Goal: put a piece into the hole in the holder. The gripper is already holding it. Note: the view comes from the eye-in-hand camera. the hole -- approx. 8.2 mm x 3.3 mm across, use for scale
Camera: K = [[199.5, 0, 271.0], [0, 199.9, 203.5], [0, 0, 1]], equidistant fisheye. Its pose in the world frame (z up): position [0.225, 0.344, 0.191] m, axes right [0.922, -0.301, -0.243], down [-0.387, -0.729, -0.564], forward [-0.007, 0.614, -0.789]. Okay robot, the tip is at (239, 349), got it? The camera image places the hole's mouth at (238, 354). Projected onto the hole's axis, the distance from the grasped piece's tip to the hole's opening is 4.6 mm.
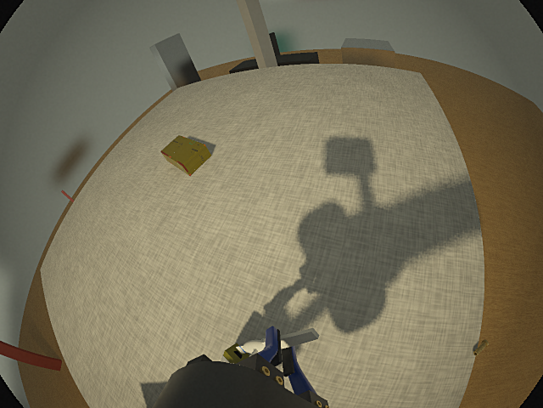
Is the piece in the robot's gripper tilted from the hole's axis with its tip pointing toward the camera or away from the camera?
Away
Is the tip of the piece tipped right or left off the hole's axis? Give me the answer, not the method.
Left
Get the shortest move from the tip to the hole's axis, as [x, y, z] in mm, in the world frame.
[-0.1, -2.0, 1.1]
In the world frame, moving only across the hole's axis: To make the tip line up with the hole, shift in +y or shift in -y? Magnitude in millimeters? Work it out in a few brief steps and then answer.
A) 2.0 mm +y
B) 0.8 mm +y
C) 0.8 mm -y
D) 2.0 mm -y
Move right ≈ 0.8 mm, along [0.72, -0.61, -0.32]
Move away from the camera ≈ -2.1 mm, along [0.31, 0.70, -0.65]
y: 0.8 × -0.61 + -2.1 × 0.7 = -2.0 mm
=> D
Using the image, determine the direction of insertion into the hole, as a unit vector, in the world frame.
[-0.62, -0.37, -0.69]
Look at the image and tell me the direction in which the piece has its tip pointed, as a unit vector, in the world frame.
[-0.86, 0.07, -0.51]
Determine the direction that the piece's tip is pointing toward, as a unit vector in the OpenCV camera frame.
[-0.69, 0.57, 0.45]
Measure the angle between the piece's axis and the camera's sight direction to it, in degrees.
36°
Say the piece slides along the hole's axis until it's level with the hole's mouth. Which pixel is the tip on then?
(238, 351)
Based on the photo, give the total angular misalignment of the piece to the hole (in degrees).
31°
